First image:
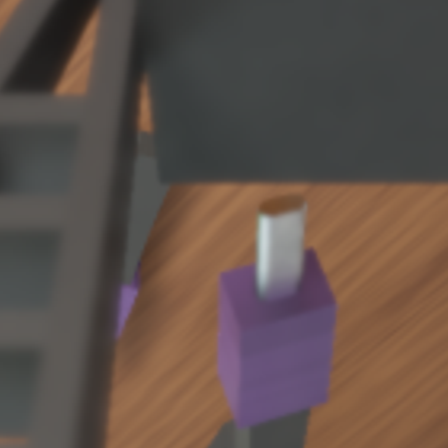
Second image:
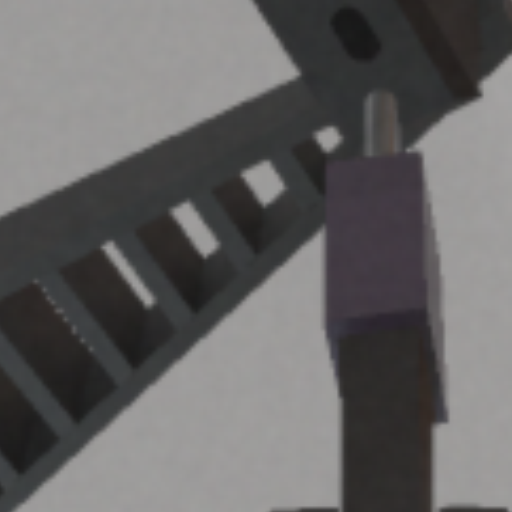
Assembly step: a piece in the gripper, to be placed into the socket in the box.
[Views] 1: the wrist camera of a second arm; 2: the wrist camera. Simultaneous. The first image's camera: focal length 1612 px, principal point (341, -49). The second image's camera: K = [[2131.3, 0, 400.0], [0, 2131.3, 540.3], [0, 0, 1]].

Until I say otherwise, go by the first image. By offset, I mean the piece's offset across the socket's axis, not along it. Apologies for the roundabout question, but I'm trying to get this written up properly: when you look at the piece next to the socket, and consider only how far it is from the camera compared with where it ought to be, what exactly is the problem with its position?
It's too far from the camera
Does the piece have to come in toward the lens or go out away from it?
in
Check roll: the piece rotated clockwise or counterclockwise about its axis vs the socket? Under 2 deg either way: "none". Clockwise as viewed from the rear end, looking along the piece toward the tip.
Clockwise
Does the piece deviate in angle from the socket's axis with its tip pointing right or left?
Right
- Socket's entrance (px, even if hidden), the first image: (295, 135)
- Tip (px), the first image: (282, 205)
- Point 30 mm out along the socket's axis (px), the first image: (303, 356)
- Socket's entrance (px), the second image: (355, 34)
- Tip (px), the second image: (383, 114)
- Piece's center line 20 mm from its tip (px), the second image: (385, 295)
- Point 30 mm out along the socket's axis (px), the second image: (339, 269)
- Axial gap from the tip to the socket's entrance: 10.8 mm
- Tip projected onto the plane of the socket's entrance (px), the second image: (386, 38)
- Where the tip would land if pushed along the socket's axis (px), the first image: (278, 116)
